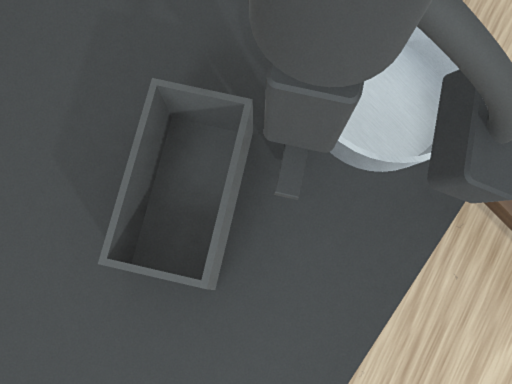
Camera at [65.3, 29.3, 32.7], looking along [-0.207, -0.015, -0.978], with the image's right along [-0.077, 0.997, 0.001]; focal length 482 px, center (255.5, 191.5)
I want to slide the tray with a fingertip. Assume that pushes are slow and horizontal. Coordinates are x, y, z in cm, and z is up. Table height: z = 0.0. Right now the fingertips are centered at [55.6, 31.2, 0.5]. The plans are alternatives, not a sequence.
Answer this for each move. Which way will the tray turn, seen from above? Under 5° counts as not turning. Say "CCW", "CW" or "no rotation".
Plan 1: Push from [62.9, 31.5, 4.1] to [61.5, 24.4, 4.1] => CW
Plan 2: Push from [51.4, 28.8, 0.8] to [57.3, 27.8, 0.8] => CW
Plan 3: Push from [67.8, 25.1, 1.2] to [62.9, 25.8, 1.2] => CCW
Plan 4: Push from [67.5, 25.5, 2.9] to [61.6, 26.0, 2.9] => CCW
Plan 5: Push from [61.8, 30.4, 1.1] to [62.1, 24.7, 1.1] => CW
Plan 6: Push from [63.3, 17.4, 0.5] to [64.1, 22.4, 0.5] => CCW
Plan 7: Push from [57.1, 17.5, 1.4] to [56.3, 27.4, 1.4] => CW
